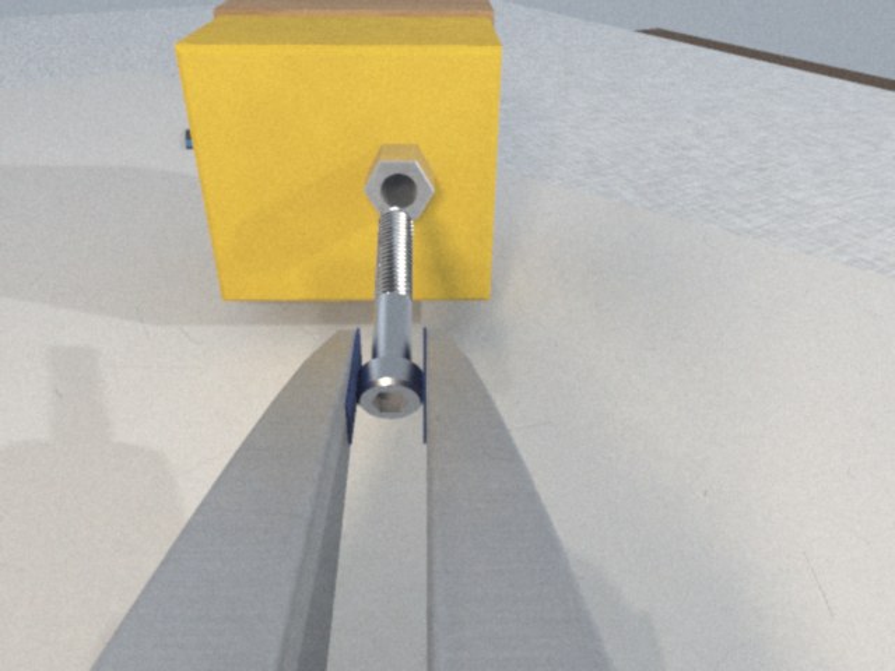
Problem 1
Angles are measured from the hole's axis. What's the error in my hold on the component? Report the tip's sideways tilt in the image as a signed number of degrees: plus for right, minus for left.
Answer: -2°
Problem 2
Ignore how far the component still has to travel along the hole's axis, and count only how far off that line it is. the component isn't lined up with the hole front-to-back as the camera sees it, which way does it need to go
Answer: back, away from the camera
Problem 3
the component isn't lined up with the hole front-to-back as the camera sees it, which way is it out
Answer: forward, toward the camera
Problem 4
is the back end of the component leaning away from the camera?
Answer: yes
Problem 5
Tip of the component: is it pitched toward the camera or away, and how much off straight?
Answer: Toward, 17°
